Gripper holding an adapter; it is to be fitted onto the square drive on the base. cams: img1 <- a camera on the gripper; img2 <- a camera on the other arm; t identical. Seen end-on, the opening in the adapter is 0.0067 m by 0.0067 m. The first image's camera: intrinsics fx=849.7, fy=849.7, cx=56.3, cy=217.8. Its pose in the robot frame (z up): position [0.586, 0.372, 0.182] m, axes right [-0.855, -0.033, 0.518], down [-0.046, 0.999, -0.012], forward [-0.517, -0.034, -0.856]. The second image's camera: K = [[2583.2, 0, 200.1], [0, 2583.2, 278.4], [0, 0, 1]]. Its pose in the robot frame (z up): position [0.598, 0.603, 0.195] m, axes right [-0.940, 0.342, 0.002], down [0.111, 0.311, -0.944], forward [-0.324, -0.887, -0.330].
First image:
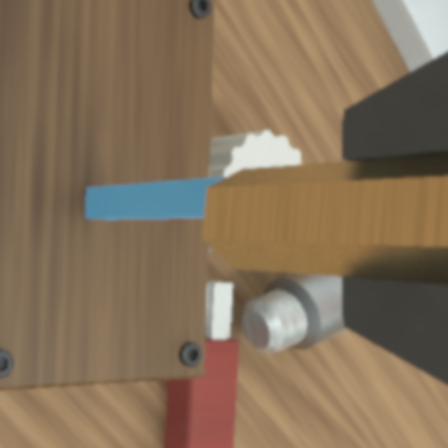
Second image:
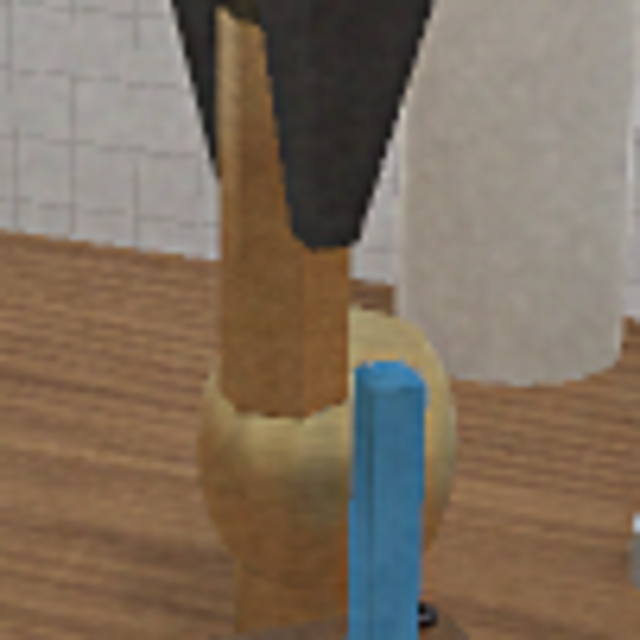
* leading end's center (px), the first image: (236,218)
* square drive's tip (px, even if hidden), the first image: (307,193)
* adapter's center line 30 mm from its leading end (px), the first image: (425,218)
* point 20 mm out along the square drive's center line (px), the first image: (427,187)
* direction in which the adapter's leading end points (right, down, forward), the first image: [-0.51, 0.00, 0.86]
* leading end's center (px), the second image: (282,396)
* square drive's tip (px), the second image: (390,368)
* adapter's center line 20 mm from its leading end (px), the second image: (284,217)
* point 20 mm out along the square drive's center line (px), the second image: (394,193)
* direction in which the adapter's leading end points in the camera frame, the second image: [0.00, 0.94, 0.34]
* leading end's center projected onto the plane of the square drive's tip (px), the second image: (282,398)
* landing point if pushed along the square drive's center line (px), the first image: (235,218)
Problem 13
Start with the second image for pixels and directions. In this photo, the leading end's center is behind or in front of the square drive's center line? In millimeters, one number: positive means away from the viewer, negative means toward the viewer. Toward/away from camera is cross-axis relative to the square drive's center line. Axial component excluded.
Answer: -9.7
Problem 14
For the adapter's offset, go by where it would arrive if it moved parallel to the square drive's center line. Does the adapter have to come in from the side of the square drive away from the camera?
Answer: No
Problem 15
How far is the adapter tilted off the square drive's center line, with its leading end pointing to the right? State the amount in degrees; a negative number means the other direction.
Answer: 0
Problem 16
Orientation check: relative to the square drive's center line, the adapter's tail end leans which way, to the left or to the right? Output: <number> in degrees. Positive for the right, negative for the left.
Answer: 0
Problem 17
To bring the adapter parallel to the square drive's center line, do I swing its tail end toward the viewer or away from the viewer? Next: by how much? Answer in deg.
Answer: away, 1°
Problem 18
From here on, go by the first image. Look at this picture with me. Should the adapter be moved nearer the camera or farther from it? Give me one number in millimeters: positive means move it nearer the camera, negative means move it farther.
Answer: -14.6 mm
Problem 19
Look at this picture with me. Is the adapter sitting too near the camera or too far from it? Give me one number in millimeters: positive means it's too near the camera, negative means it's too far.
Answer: +14.6 mm
